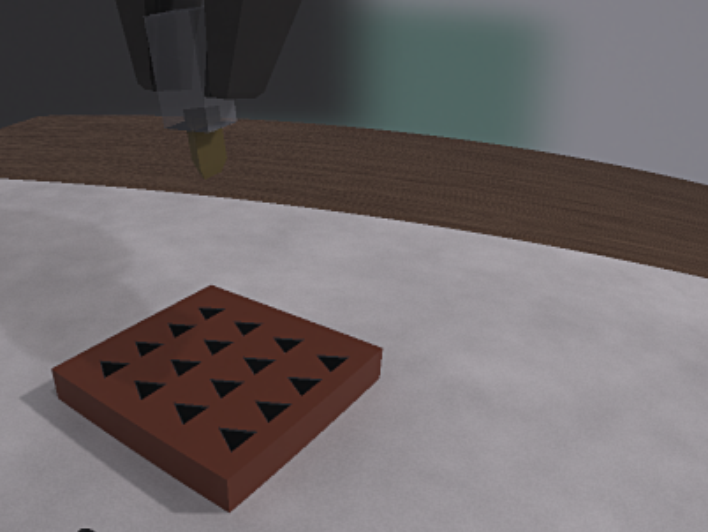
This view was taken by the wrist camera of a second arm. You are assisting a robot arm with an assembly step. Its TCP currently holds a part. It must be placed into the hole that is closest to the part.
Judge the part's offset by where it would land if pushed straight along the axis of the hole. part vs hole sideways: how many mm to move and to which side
2.9 mm, right
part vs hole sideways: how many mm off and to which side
2.9 mm, left
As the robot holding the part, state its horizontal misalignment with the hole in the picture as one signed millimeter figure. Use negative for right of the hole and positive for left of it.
+2.9 mm
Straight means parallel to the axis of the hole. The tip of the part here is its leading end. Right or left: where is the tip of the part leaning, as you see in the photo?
right
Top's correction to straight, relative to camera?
3° away from the camera.
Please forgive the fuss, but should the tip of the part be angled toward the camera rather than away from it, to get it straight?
Yes
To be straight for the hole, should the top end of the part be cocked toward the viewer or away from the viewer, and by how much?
Away from the viewer, 3°
